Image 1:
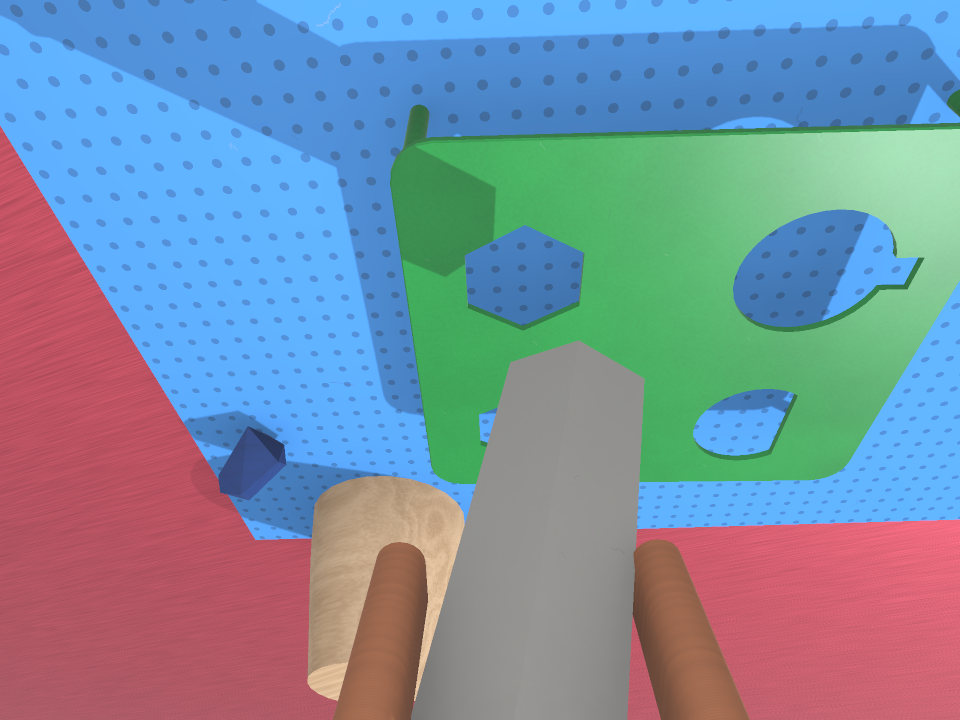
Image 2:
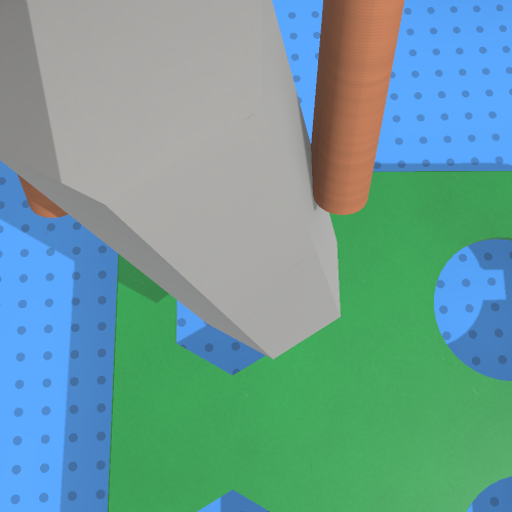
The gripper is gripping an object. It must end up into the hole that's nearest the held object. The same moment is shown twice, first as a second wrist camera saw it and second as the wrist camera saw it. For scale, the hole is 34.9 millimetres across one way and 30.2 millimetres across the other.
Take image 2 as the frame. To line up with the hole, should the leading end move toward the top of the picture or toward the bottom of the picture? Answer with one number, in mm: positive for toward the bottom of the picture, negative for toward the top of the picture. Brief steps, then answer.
Leading end at (272, 282), hole at (232, 309)
Gap along the axis ≈ 39.9 mm
Pushed straight in, it lands at (267, 312)
Its miss has a component of 2.4 px toward the bottom of the picture
Scale that way ≈ 3.68 px/mm
Offset = 2.4 / 3.68 = 0.7 mm
Answer: -0.7

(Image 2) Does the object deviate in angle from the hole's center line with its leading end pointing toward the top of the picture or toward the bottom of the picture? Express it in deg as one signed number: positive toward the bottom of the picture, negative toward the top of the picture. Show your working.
Leading end at (272, 282)
50 mm back along its center line: (210, 190)
If it were straight, that would be at (282, 211)
The difference has a component of 23.6 px toward the top of the picture
At about 6.68 px/mm, that's 23.6 / 6.68 = 3.5 mm
Its tail end leans asin(3.5 / 50) = 4° that way, so its leading end points toward the bottom of the picture
Answer: 4

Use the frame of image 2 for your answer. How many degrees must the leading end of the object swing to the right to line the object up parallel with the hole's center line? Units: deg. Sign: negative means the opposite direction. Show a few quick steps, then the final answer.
Leading end at (272, 282)
50 mm back along its center line: (210, 190)
If it were straight, that would be at (282, 211)
The difference has a component of 72.0 px to the left
At about 7.04 px/mm, that's 72.0 / 7.04 = 10.2 mm
Its tail end leans asin(10.2 / 50) = 12° that way, so its leading end points to the right
Answer: -12
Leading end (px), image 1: (573, 397)
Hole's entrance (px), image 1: (523, 281)
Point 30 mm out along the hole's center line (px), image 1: (528, 363)
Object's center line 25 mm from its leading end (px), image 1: (559, 487)
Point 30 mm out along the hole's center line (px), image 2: (228, 288)
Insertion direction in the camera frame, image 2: [-0.02, 0.25, 0.97]
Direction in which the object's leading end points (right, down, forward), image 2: [0.19, 0.31, 0.93]
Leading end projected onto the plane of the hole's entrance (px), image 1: (560, 283)
